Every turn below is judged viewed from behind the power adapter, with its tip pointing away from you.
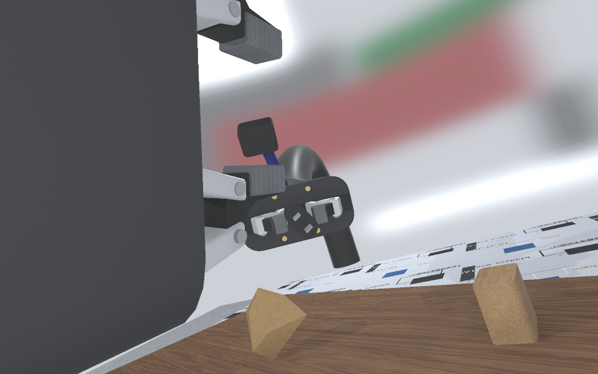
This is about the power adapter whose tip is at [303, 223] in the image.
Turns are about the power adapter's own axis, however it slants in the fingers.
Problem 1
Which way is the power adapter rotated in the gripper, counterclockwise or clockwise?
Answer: clockwise

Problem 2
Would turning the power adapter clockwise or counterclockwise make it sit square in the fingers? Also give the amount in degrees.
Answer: counterclockwise, 31.9°
